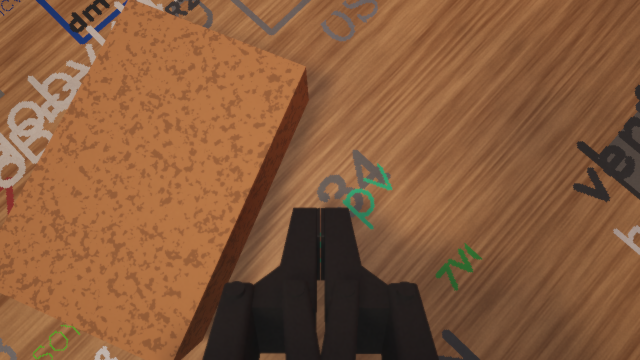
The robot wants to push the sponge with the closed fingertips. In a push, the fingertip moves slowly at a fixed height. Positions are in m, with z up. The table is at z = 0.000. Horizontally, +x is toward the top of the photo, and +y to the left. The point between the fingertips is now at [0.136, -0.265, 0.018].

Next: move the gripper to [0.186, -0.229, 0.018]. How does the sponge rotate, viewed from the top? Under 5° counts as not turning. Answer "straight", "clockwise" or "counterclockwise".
counterclockwise
